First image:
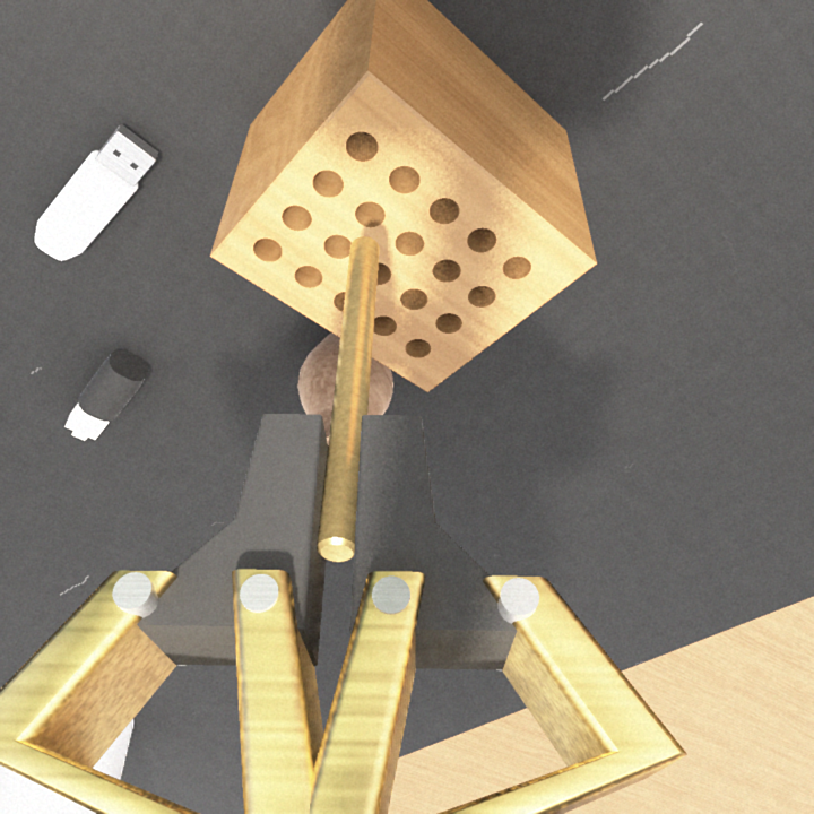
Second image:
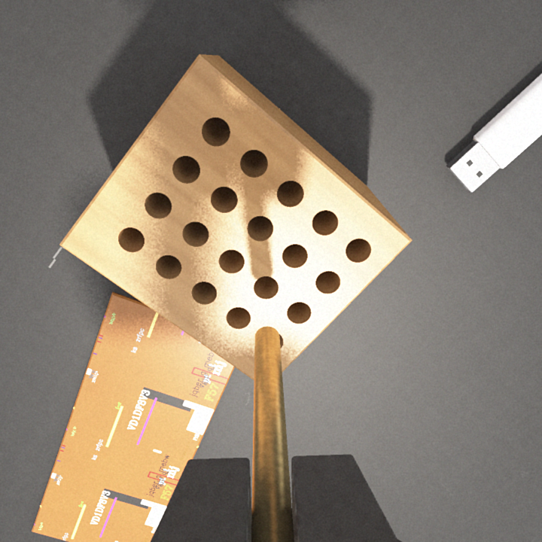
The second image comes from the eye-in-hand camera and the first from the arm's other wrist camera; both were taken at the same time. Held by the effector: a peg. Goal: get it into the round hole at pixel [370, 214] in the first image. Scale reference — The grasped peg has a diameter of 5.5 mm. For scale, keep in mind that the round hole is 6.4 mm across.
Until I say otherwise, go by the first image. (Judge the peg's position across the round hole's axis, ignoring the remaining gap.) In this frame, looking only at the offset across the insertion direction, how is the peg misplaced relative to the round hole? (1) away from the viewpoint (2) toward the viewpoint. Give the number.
2
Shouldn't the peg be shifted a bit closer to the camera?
No
